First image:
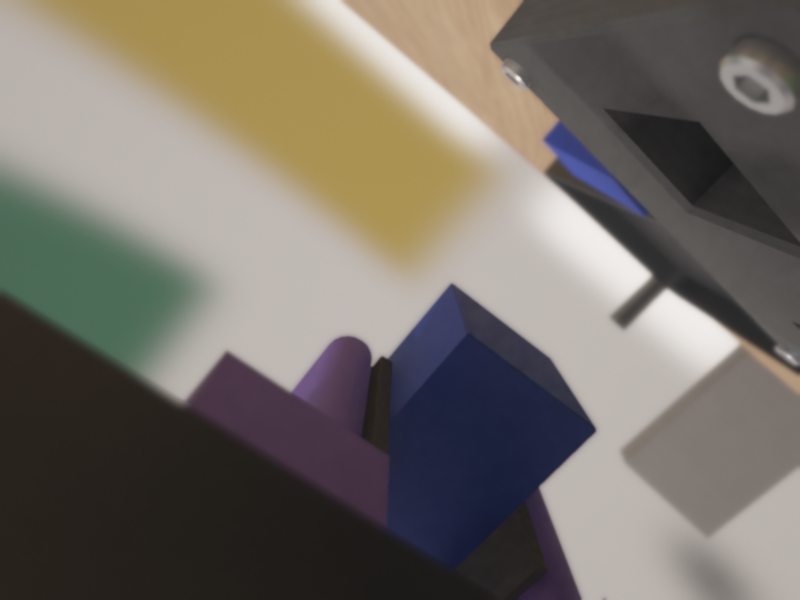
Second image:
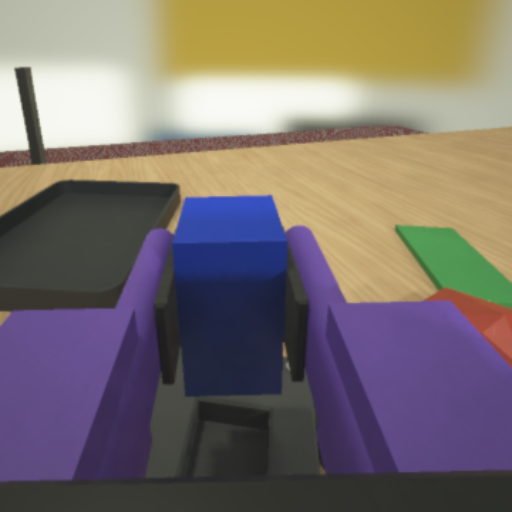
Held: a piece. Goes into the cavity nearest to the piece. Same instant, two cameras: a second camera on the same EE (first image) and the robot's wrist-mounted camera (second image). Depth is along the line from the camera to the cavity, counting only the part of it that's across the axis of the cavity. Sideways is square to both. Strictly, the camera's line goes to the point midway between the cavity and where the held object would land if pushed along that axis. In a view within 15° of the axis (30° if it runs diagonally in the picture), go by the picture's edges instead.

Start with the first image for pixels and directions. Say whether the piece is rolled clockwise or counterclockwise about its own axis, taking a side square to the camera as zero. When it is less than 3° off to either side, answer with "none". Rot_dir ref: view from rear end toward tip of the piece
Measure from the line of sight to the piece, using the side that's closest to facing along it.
clockwise
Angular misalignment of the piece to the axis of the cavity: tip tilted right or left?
left
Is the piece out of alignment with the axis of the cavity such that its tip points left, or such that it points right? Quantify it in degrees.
left, 2°
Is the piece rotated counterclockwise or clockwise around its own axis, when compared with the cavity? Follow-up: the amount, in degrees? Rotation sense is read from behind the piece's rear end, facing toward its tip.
counterclockwise, 9°
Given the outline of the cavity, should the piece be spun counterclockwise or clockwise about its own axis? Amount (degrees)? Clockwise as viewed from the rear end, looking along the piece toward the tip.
clockwise, 9°
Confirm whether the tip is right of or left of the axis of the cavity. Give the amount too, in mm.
left, 0.8 mm
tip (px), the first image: [517, 347]
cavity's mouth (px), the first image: [691, 178]
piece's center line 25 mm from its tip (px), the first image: [408, 465]
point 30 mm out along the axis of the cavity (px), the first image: [527, 345]
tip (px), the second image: [232, 356]
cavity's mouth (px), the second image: [228, 441]
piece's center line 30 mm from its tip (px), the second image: [230, 253]
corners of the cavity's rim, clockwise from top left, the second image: [198, 398], [269, 408], [266, 497], [177, 481]
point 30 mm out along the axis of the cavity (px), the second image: [228, 359]
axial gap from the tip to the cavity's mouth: 31.1 mm
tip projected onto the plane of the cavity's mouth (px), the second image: [231, 442]
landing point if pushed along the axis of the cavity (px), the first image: [687, 173]
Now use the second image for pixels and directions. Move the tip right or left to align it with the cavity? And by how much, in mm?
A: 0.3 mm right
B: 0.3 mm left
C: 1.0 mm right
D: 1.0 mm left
D
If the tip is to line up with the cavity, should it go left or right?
left
